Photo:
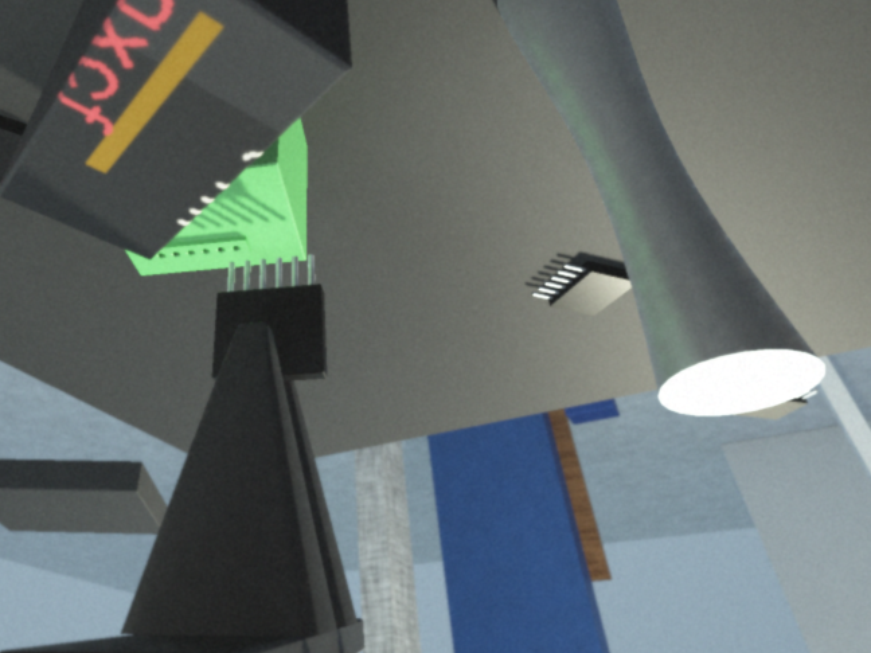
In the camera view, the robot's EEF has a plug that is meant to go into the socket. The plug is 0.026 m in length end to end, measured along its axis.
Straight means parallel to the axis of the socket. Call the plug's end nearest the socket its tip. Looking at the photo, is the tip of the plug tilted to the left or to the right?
To the left.

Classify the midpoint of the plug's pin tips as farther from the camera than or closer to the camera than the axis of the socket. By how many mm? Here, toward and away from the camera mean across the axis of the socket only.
closer, 5 mm

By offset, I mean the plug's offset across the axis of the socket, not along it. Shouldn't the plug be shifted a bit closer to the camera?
No

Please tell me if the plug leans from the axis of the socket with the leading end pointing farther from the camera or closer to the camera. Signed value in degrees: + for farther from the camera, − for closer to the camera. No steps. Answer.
-9

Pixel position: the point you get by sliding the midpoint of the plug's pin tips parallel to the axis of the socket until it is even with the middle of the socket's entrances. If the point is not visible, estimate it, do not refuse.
[271, 245]

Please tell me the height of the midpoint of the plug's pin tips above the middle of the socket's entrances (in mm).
4 mm

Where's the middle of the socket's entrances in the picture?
[198, 252]
